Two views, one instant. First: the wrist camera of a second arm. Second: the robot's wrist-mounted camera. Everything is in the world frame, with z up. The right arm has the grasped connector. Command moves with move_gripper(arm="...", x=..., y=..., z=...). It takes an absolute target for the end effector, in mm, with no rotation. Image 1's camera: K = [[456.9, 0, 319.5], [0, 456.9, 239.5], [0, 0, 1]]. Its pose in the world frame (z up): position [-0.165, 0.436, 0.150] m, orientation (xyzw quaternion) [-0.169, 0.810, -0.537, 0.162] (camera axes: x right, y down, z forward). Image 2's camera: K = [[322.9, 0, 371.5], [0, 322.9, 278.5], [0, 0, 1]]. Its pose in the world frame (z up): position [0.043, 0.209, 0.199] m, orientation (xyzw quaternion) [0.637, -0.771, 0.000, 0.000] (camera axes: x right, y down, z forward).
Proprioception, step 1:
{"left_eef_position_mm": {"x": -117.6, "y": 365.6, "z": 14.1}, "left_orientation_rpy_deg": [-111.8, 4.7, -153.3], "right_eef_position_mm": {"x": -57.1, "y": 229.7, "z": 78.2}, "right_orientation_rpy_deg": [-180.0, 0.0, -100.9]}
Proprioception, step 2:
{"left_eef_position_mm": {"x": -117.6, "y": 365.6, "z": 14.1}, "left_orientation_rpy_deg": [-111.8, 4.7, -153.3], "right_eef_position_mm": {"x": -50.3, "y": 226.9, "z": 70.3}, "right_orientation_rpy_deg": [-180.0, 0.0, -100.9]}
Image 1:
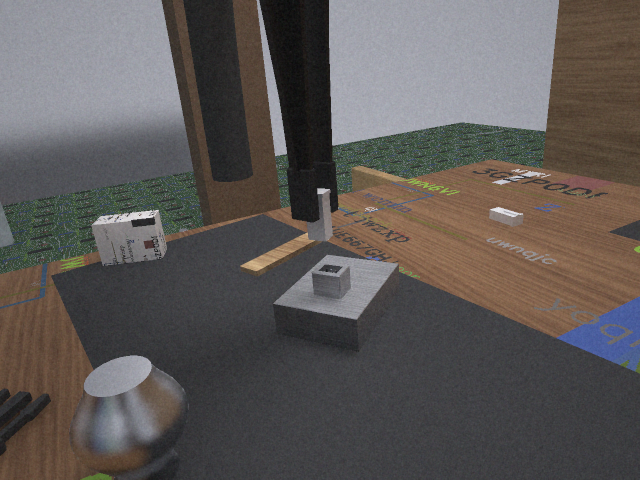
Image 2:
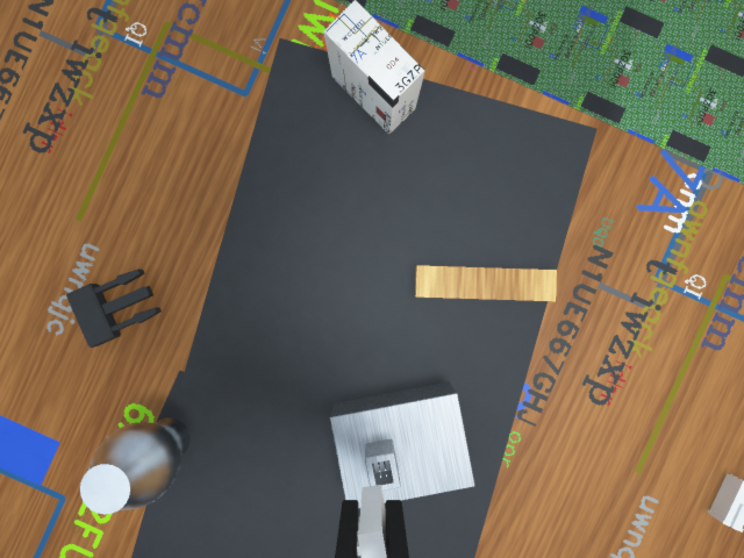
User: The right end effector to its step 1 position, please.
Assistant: move_gripper(arm="right", x=-57.1, y=229.7, z=78.2)
